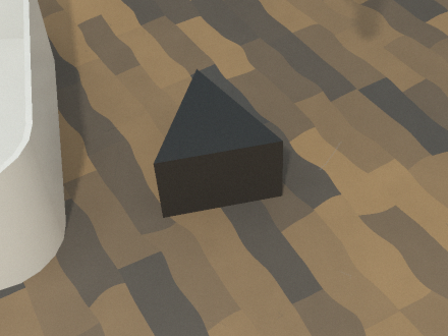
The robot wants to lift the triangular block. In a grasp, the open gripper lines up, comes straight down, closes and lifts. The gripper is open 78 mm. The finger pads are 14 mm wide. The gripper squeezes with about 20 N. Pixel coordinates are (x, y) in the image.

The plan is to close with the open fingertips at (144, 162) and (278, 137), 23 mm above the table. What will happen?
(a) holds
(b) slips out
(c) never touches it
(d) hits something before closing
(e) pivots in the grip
a
